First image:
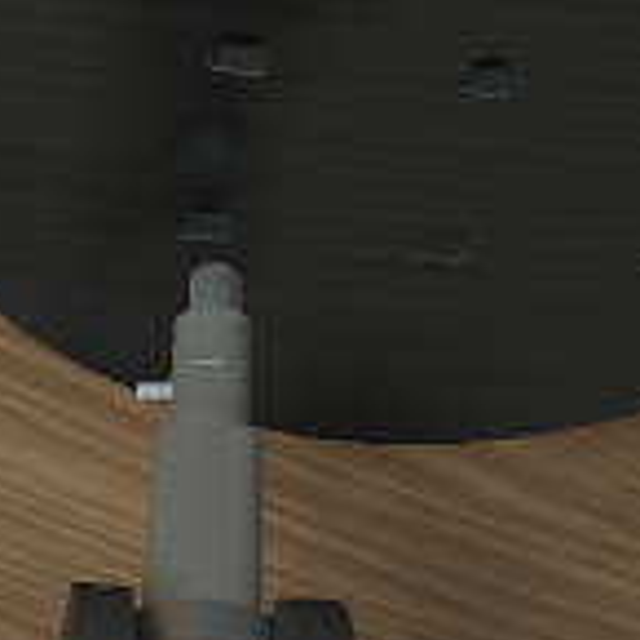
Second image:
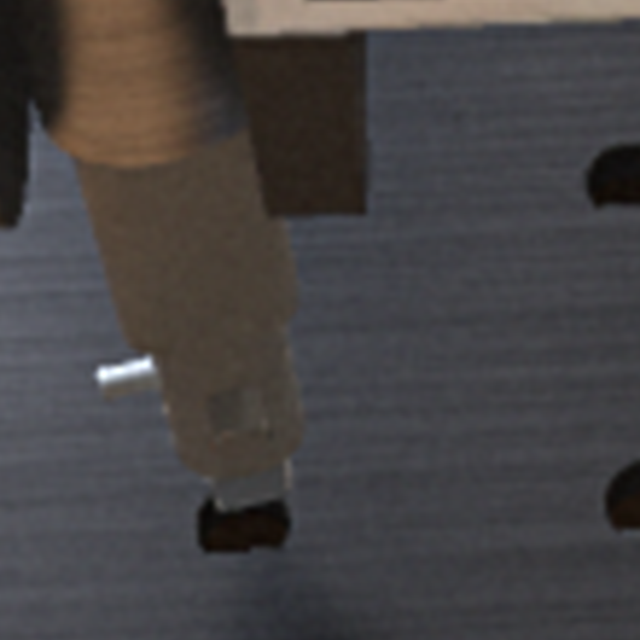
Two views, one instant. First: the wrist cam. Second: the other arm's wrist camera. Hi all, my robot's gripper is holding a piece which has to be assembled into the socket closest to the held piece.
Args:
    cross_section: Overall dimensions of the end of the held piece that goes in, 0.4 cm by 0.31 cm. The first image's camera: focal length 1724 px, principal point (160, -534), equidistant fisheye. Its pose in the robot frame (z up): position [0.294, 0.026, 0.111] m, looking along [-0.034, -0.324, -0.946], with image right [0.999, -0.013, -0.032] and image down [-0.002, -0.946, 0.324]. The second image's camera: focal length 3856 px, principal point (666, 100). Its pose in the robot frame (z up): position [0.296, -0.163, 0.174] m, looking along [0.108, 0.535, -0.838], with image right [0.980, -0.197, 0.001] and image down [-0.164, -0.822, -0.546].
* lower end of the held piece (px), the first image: (215, 279)
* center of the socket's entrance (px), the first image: (205, 226)
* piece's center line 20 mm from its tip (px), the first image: (207, 469)
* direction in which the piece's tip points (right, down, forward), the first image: [0.05, -0.32, 0.95]
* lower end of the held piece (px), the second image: (252, 483)
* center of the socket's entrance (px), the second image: (243, 524)
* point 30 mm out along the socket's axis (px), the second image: (178, 200)
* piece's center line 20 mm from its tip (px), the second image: (200, 268)
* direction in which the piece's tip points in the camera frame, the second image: [0.02, 0.55, 0.84]
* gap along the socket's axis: 0.54 cm
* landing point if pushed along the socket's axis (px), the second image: (262, 535)
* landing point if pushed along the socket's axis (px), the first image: (216, 233)

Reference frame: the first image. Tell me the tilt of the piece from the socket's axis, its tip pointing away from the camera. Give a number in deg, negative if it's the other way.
0

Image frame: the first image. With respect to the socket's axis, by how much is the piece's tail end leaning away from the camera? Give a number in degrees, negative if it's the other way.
0

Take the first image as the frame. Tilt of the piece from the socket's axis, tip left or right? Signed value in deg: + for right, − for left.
1

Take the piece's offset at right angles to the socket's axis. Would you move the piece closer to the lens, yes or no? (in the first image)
Yes

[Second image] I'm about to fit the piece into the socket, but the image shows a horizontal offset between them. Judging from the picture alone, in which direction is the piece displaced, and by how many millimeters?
Right, 0.8 mm.

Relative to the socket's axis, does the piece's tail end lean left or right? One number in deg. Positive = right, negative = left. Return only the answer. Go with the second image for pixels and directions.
-1
